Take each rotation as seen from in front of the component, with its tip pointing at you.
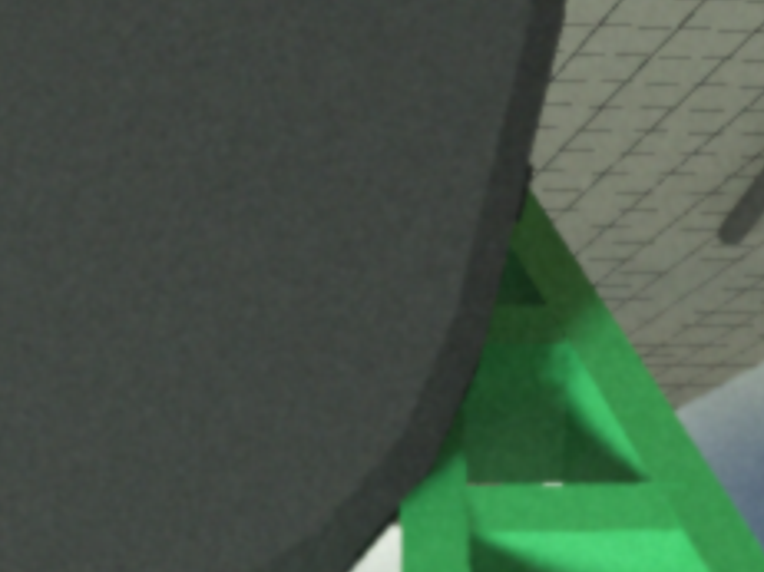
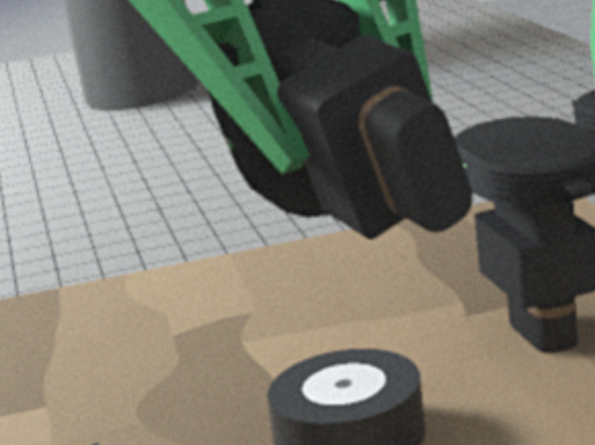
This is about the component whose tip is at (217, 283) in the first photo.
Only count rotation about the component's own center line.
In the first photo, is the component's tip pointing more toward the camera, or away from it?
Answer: Away
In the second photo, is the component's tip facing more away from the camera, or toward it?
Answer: Toward
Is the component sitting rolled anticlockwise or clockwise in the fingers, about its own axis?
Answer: Anticlockwise
